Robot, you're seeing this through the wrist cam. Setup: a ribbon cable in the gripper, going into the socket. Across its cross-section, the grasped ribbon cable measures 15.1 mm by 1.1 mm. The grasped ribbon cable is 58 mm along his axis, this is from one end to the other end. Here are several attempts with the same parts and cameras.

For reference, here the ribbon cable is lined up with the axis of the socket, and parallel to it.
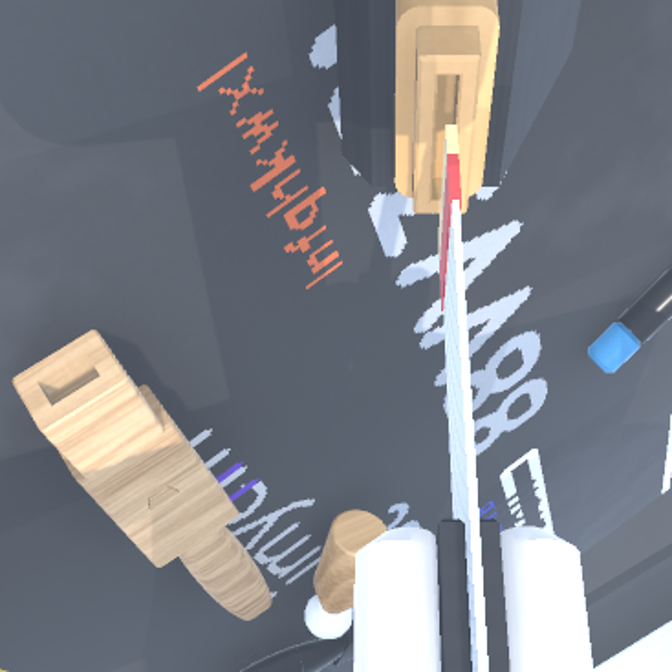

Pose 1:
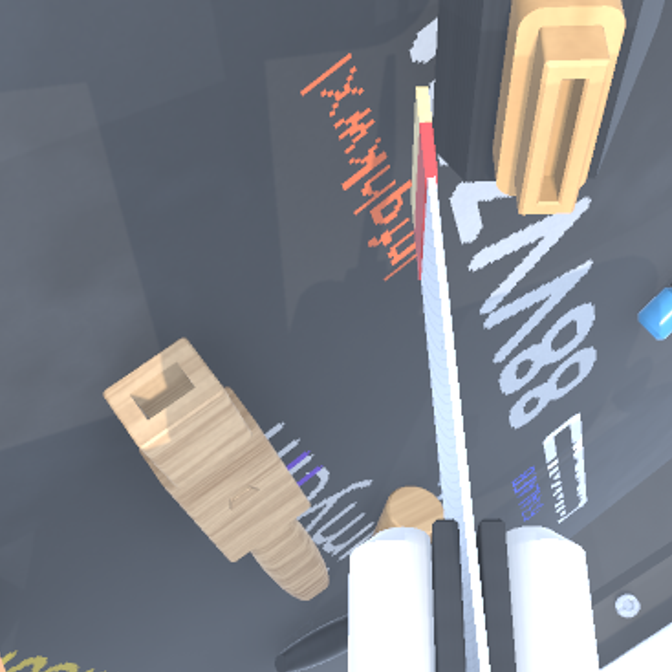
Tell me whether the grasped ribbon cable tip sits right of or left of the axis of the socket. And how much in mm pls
13.8 mm left

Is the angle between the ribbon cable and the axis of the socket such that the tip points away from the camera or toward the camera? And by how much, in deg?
4° toward

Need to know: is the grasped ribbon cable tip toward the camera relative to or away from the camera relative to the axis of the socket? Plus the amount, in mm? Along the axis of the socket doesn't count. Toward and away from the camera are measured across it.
6.2 mm toward

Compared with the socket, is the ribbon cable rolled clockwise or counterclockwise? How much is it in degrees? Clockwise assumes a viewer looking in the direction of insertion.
0°

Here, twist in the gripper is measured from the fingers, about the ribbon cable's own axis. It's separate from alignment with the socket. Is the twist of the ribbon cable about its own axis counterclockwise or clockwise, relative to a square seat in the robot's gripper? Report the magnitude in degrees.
0°
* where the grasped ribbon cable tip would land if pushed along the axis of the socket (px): (417, 123)

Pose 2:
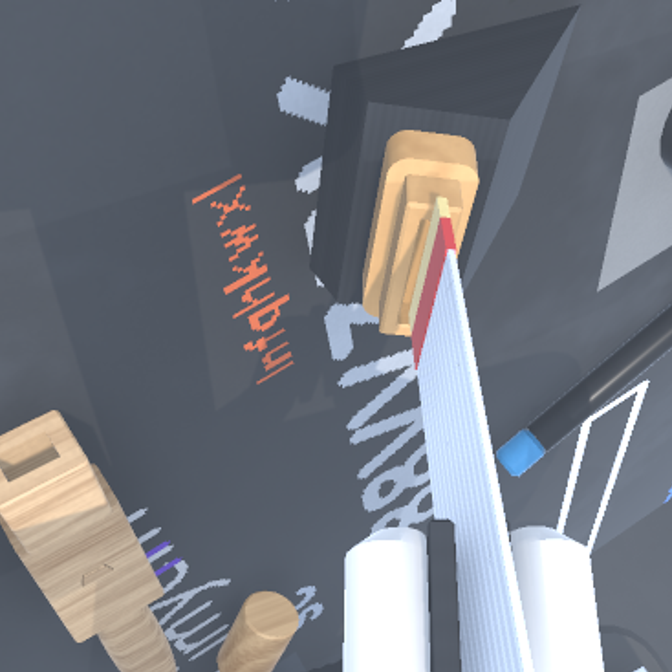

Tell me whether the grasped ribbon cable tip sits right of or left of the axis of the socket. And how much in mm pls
1.1 mm right

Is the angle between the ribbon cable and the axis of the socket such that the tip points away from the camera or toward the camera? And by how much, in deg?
10° away

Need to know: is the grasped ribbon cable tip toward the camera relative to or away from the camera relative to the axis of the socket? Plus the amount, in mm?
4.3 mm toward

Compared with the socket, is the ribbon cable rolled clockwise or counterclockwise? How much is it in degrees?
2° clockwise

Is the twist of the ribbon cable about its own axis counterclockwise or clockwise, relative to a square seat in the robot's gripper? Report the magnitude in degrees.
10° clockwise
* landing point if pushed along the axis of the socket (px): (426, 248)

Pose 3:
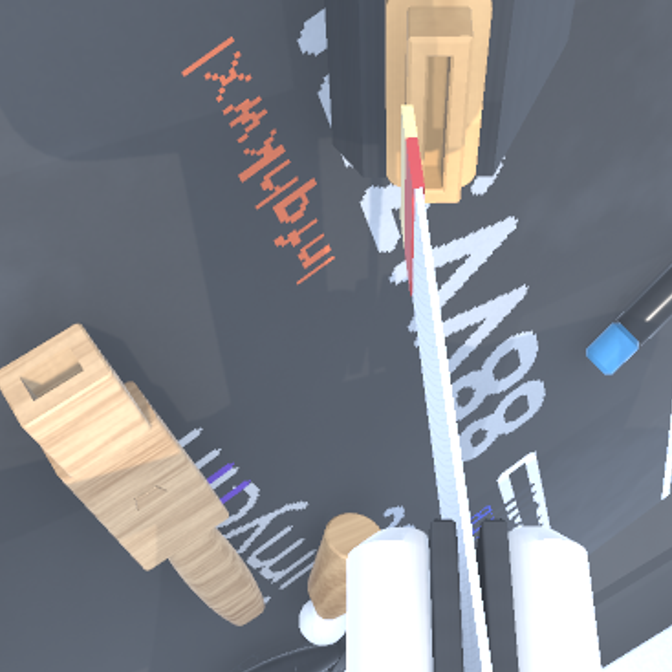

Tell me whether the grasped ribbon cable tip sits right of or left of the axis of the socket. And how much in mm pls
3.1 mm left

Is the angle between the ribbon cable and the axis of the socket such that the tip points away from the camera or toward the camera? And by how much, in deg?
5° toward

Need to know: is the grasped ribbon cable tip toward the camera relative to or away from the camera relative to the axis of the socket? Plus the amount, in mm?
0.4 mm toward

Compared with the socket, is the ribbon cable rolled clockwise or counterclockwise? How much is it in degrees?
1° counterclockwise

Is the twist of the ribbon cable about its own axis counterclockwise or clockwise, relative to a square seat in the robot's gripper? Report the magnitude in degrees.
1° counterclockwise
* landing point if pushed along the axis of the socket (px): (405, 127)

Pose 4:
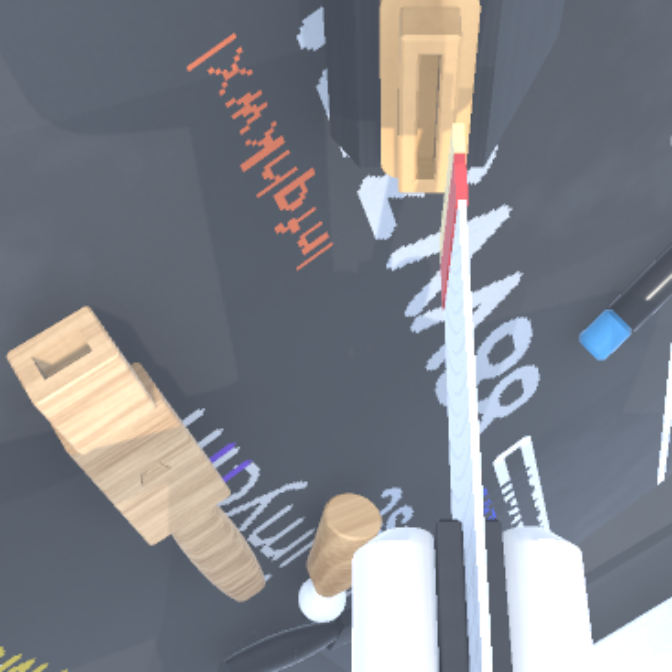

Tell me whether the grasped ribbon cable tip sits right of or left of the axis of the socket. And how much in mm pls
2.2 mm right

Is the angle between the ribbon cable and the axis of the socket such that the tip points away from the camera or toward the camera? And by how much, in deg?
0°

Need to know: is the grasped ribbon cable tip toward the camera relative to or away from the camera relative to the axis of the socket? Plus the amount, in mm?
0.5 mm toward

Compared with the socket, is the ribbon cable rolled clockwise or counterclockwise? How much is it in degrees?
2° clockwise

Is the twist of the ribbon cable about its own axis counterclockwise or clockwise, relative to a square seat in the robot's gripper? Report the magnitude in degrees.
2° clockwise
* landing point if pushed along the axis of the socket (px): (447, 117)

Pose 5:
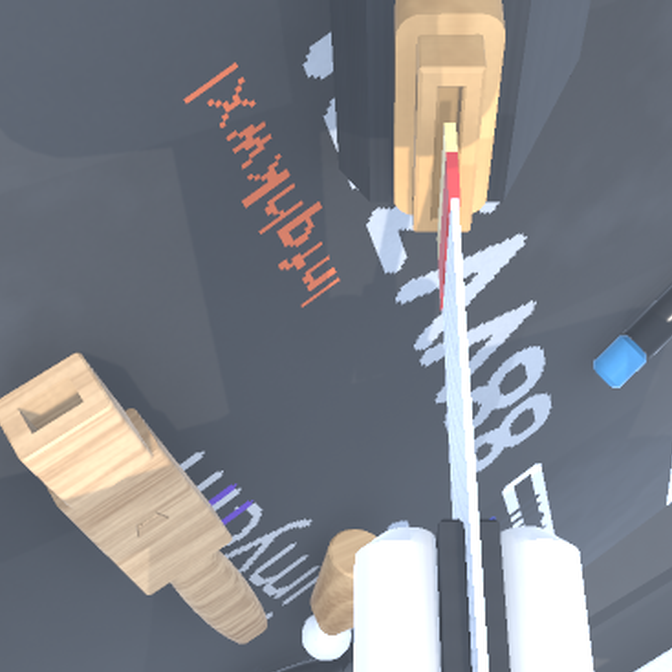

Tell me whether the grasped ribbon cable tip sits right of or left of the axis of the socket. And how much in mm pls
0.2 mm left

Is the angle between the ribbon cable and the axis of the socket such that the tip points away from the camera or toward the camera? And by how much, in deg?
0°

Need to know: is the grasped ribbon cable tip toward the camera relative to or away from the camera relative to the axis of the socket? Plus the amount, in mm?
3.0 mm away

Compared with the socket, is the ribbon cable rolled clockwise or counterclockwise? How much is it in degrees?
0°

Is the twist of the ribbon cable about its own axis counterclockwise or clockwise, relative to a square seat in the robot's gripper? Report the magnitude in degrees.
0°
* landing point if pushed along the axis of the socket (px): (445, 183)

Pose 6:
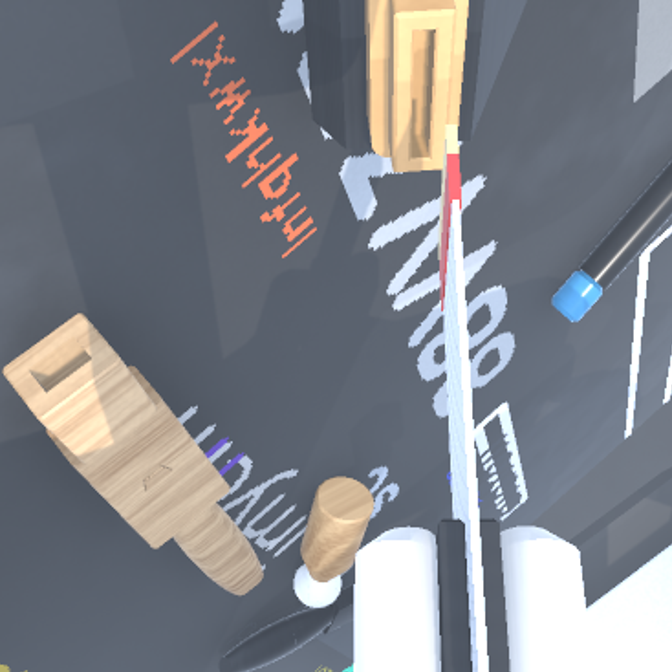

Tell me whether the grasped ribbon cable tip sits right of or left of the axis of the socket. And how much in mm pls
0.9 mm right

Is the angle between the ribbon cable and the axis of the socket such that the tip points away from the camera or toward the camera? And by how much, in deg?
3° away

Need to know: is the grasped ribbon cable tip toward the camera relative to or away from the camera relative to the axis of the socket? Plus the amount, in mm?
1.4 mm away

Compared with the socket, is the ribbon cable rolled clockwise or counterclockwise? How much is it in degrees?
0°

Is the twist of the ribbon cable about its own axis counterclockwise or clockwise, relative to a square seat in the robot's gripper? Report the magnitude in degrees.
0°
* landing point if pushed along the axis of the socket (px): (432, 109)
